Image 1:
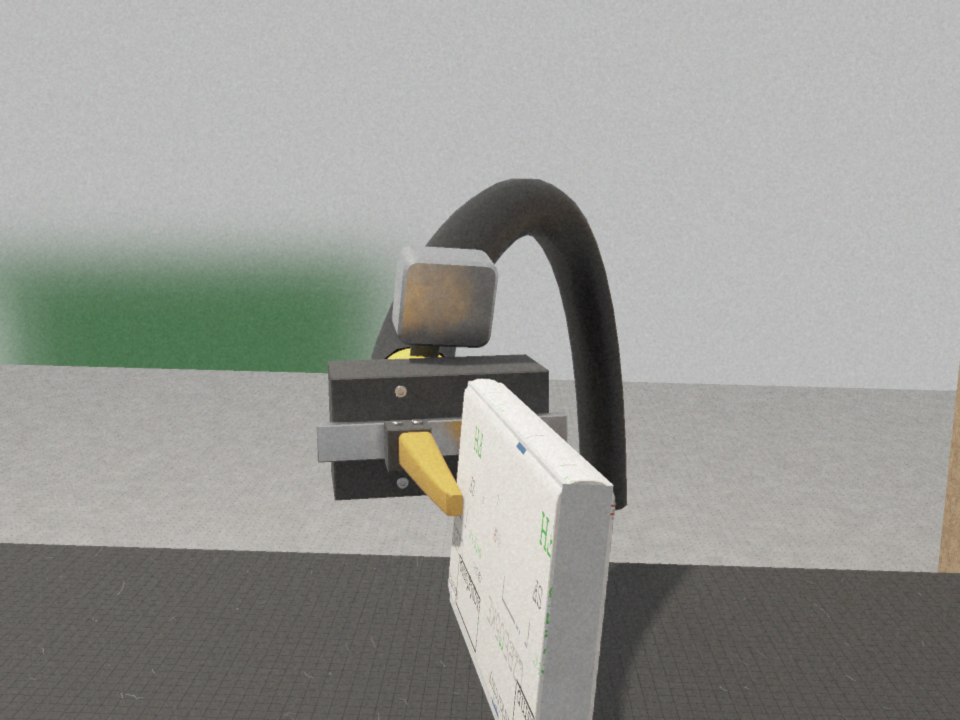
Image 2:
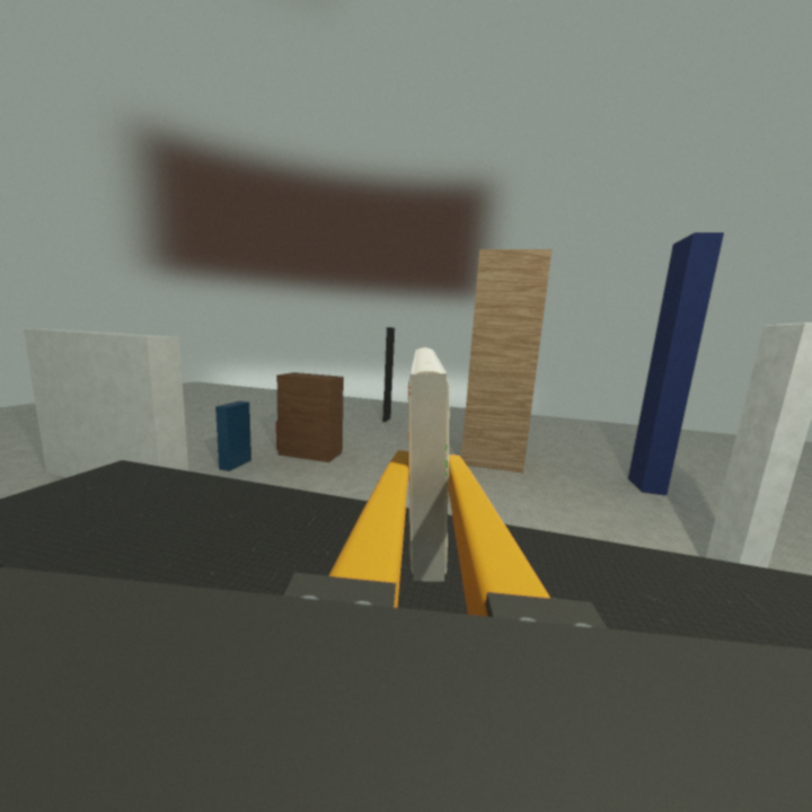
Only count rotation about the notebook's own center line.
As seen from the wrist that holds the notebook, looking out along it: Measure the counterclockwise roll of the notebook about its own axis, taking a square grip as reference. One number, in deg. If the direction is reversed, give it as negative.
5
